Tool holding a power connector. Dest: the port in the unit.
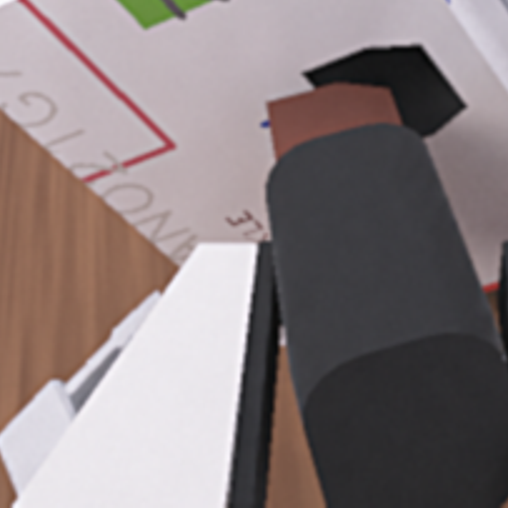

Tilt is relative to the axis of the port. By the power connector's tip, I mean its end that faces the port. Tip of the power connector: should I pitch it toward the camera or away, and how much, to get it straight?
Toward, 16°
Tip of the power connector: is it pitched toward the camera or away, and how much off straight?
Away, 16°
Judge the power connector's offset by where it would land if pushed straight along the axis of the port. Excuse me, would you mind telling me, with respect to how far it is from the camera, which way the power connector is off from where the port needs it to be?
Too far from the camera
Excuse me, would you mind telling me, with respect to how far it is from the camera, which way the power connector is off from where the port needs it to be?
Too far from the camera
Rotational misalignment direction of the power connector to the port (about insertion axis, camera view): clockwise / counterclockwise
clockwise
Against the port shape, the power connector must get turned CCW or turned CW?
CCW
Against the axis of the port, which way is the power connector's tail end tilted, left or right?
right
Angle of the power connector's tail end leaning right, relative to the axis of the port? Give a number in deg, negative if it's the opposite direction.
11
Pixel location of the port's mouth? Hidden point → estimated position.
(390, 96)
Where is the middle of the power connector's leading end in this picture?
(339, 144)
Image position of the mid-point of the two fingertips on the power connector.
(390, 268)
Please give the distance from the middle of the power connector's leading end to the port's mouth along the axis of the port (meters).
0.0032 m
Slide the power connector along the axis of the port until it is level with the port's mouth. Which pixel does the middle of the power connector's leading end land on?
(340, 124)
